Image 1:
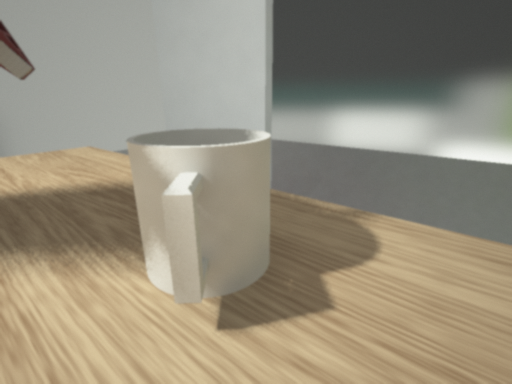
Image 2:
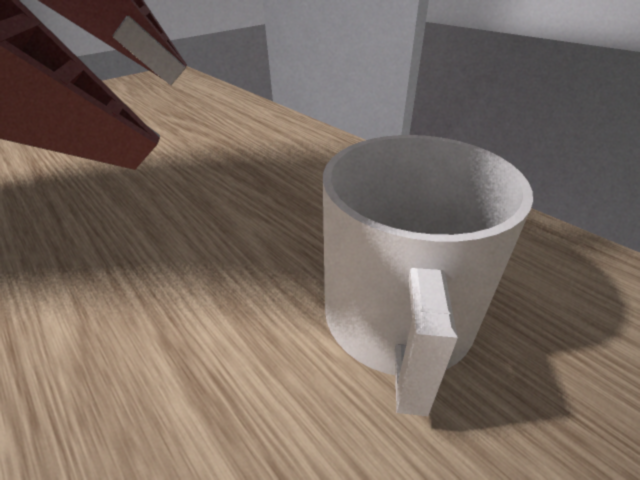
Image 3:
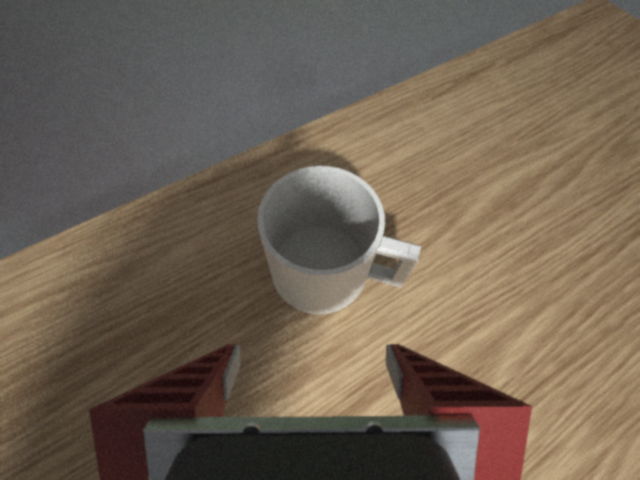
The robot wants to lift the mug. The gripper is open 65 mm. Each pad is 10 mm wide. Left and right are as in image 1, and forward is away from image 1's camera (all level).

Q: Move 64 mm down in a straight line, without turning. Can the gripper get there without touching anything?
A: Yes.
